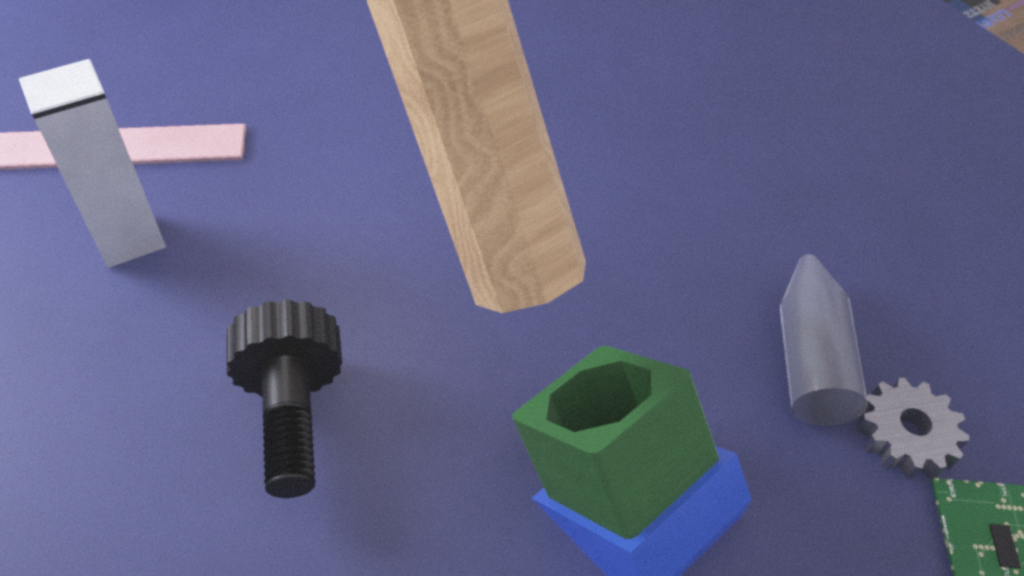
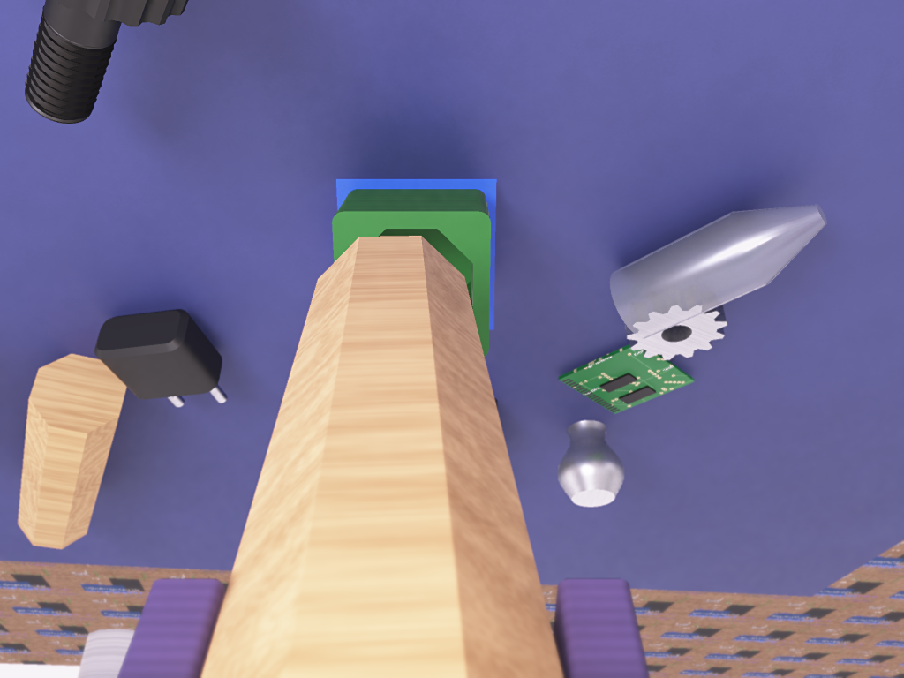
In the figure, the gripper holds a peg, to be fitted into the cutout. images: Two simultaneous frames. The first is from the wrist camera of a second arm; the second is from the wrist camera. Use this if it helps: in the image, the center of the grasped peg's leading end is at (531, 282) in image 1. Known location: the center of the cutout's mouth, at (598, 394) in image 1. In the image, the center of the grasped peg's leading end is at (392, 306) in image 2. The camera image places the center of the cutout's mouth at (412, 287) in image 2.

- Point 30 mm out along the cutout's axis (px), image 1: (566, 314)
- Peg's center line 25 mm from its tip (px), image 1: (506, 206)
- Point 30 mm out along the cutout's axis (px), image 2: (406, 324)
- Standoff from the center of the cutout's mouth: 41.2 mm
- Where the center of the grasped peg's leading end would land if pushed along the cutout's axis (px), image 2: (402, 259)
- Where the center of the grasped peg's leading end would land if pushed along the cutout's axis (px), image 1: (576, 393)
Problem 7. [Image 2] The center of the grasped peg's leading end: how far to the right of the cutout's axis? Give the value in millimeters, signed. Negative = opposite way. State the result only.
-4.1
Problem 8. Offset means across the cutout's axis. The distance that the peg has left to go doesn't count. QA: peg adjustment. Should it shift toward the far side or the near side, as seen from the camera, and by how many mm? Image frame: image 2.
Far side, 7.6 mm
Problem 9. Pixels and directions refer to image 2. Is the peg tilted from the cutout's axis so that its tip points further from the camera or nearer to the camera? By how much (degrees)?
0°
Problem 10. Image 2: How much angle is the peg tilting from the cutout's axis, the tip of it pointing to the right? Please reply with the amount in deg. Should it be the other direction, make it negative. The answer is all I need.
-4
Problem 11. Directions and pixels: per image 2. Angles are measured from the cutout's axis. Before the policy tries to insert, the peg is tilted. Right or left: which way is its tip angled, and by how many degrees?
Left, 4 degrees
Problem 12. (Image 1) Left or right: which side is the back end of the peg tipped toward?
Right
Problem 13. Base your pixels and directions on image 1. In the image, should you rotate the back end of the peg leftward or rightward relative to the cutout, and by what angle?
Leftward, 4°
